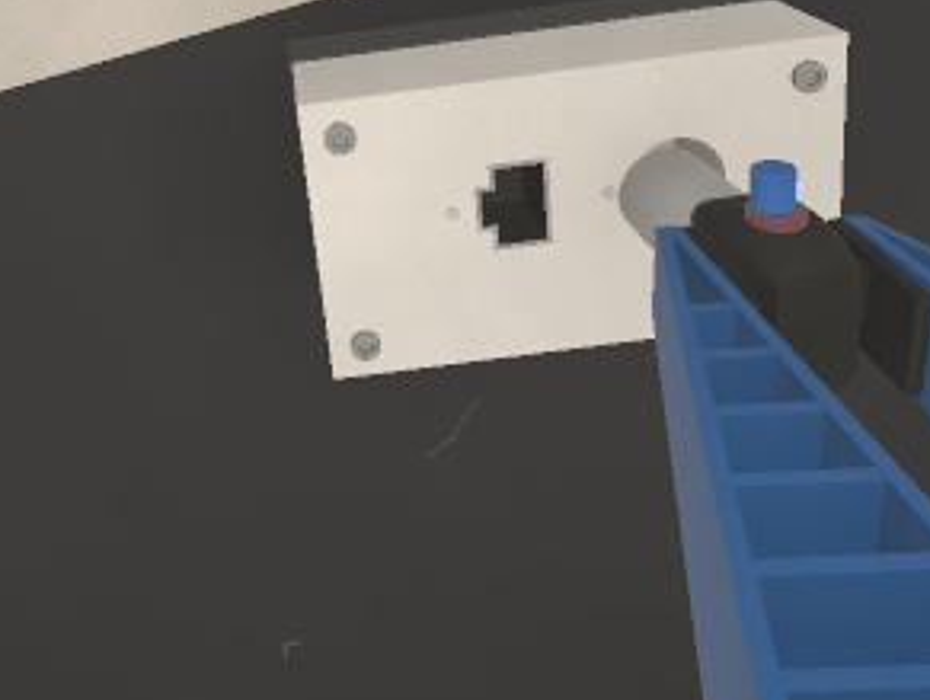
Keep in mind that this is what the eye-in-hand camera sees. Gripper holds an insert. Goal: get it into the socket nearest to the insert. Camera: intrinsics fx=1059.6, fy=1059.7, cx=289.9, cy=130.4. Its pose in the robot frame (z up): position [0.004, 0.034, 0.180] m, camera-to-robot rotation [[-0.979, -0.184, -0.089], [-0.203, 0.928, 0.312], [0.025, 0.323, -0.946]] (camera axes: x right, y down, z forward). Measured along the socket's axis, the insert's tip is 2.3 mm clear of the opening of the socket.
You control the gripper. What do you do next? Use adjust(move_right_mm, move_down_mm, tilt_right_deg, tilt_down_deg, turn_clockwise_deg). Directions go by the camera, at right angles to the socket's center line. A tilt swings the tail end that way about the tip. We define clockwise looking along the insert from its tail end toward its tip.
adjust(2.8, -0.1, -3, 0, 0)

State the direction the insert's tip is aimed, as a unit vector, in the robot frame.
[0.05, 0.01, -1.00]

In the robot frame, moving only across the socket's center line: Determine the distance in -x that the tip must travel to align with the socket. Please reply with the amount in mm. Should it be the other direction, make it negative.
3

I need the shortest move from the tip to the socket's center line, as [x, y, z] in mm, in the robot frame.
[-2.8, -0.6, 0.0]

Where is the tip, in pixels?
(662, 190)

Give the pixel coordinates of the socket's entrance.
(676, 184)

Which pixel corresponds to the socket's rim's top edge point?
(682, 137)

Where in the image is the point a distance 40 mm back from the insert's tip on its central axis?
(813, 328)

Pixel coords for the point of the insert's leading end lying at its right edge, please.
(706, 189)

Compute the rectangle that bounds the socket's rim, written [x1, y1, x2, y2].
[627, 137, 725, 229]

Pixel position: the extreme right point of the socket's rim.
(725, 183)

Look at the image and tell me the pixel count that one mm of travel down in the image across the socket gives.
6.4

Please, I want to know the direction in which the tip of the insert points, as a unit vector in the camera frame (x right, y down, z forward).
[-0.07, -0.32, 0.94]

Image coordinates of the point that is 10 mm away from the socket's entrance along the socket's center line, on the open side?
(703, 211)

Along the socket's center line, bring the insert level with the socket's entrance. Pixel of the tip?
(657, 184)

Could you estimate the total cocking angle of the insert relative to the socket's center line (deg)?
2.9 deg
